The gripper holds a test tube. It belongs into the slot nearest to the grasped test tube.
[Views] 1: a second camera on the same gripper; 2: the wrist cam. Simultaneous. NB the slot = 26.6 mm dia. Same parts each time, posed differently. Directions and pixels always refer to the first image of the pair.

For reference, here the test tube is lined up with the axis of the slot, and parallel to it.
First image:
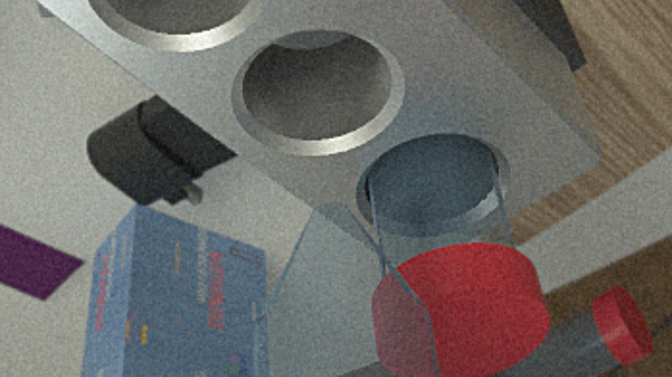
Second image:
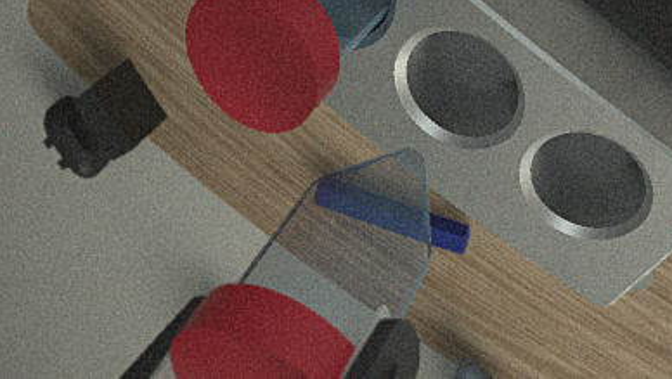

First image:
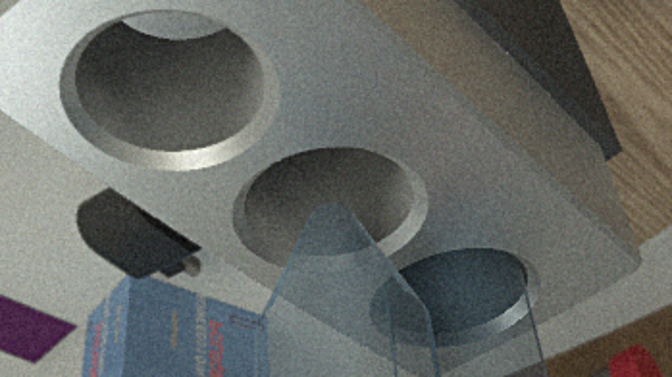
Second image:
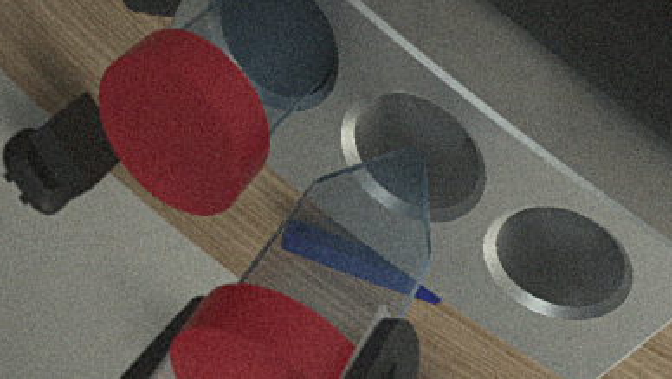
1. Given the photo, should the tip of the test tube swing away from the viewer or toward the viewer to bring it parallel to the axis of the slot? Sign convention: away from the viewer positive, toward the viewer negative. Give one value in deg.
0
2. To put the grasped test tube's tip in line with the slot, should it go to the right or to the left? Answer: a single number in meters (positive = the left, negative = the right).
0.0000
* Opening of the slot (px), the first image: (330, 214)
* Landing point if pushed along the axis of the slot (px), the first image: (330, 213)

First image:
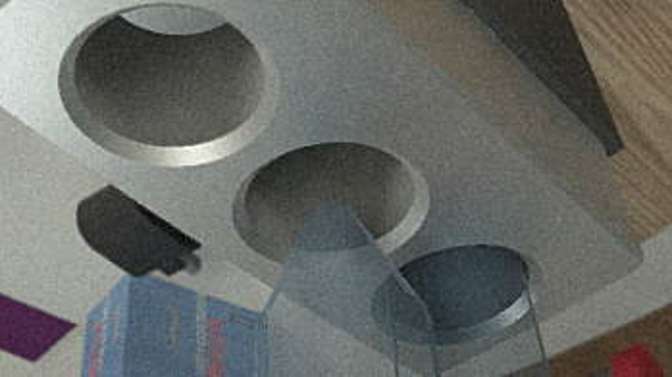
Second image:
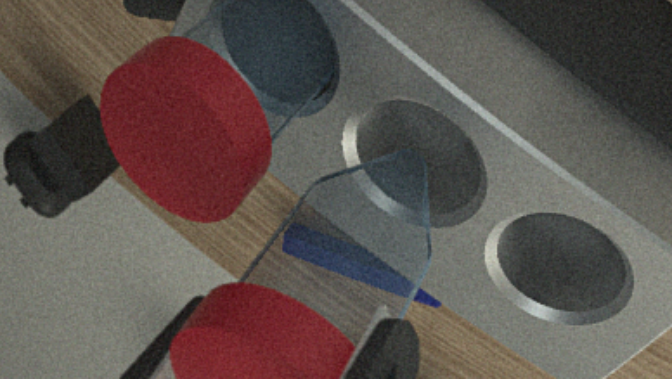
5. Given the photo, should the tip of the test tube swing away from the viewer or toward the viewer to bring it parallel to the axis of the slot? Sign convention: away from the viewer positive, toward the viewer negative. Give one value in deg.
0
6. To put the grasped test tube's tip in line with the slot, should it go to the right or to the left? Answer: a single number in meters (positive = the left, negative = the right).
-0.0001
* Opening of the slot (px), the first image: (331, 210)
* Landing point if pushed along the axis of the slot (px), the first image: (330, 213)
